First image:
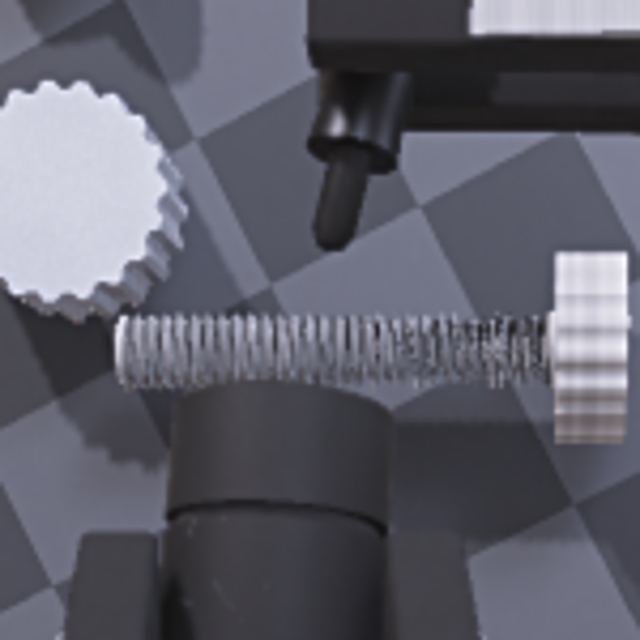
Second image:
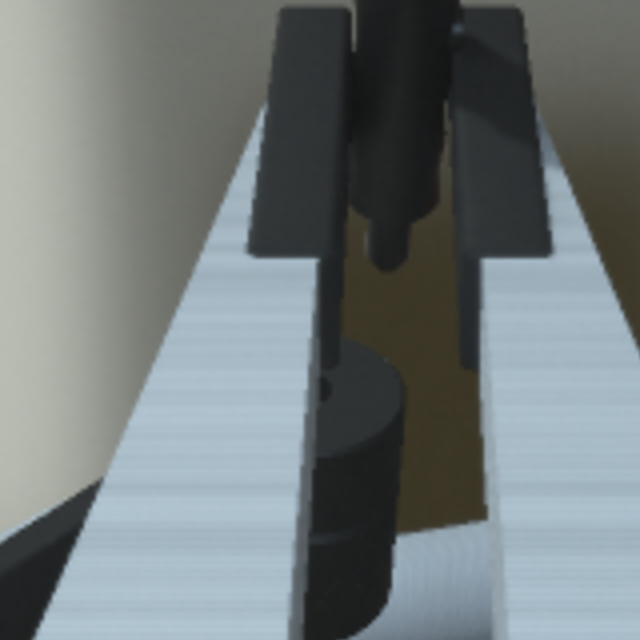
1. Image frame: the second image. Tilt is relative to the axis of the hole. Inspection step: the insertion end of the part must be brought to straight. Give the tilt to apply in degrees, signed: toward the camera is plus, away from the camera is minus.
10°
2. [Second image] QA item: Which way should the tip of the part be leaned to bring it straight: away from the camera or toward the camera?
The tip should be leaned 10° toward the camera.
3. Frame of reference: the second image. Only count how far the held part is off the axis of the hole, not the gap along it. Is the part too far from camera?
No
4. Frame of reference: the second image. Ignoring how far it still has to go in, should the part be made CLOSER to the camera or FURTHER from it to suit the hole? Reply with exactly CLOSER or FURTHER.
FURTHER
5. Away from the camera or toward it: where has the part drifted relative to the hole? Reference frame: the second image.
Toward it
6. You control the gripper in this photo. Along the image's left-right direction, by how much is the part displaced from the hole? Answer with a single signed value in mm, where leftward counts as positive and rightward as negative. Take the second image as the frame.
-6 mm
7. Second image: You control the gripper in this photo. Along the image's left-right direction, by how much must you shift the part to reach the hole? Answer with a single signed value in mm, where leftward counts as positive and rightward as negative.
+6 mm
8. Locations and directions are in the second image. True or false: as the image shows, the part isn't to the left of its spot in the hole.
True
